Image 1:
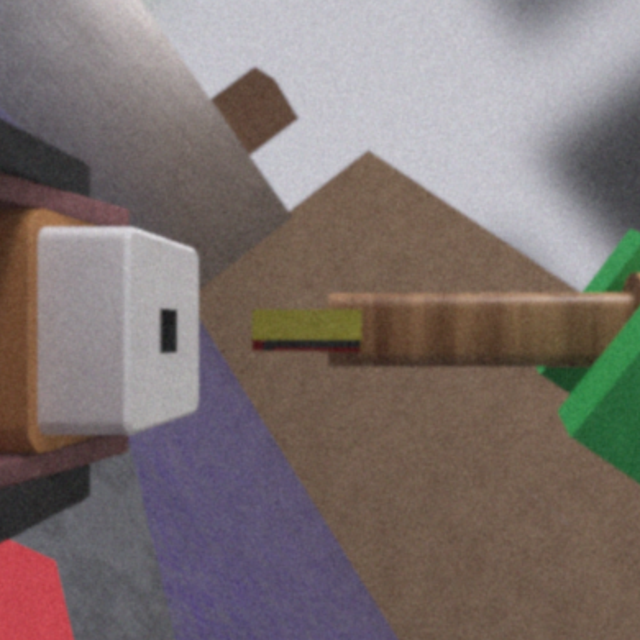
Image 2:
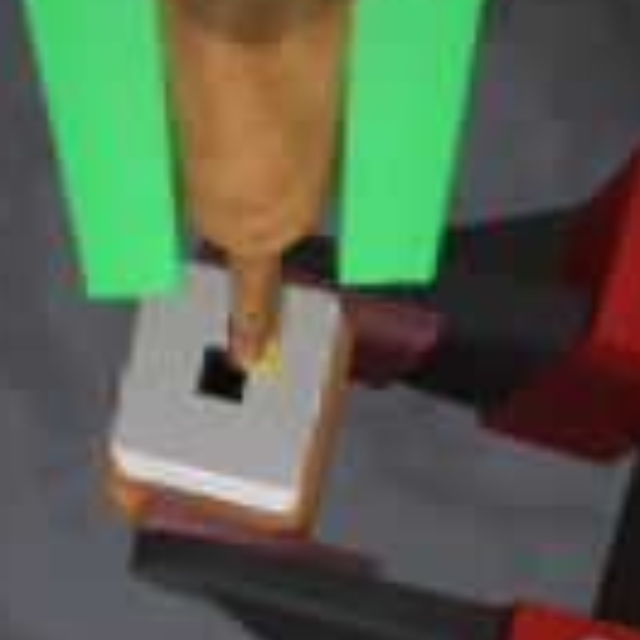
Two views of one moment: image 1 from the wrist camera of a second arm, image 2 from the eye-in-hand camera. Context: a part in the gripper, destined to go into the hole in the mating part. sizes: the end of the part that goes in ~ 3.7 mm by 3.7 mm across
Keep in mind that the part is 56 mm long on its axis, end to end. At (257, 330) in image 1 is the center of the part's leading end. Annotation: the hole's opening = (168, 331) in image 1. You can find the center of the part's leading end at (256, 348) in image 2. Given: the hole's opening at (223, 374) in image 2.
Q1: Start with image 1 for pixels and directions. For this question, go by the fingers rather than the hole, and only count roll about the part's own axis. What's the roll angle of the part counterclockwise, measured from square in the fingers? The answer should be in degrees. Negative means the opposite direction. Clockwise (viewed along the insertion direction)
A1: -15
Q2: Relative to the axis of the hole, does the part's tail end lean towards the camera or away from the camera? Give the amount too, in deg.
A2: Towards, 1°
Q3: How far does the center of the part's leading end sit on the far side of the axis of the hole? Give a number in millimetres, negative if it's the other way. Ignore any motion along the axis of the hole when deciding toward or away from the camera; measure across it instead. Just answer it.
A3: -3.1
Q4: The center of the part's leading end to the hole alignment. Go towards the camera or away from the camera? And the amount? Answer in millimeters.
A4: Away, 3.1 mm
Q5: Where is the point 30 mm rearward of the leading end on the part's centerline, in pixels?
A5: (592, 330)
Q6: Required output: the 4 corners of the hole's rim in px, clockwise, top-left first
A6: (160, 308), (176, 309), (176, 352), (160, 353)
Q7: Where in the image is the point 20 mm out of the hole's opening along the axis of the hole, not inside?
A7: (378, 331)
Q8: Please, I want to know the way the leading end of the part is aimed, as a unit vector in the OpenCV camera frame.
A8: [-1.00, 0.00, 0.04]
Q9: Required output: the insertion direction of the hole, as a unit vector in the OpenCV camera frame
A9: [-1.00, 0.00, 0.03]
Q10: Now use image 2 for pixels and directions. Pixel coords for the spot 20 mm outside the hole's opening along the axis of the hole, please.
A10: (215, 290)
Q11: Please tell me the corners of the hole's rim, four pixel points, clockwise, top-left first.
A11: (206, 344), (252, 355), (241, 404), (195, 393)
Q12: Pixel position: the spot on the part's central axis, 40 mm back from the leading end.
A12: (255, 109)
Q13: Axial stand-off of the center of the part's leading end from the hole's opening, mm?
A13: 9.3 mm
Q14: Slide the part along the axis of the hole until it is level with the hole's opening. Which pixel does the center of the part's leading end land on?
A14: (257, 383)
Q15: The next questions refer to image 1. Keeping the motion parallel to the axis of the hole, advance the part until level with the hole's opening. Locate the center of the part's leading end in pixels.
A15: (156, 330)
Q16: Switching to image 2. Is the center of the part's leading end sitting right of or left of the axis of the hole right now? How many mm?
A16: Right, 2.9 mm
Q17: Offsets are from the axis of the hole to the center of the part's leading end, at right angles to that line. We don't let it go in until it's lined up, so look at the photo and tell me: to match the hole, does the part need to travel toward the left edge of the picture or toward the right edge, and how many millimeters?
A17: Toward the left edge, 2.9 mm
